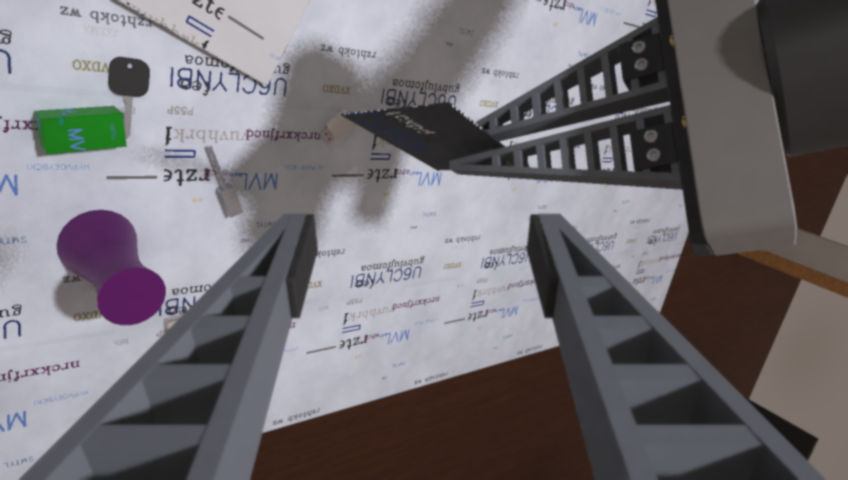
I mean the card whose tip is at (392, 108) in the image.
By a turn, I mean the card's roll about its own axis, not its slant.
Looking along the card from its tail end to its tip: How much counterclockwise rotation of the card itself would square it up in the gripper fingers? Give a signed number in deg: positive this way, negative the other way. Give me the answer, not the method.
-10
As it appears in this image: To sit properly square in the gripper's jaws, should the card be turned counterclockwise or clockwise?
counterclockwise
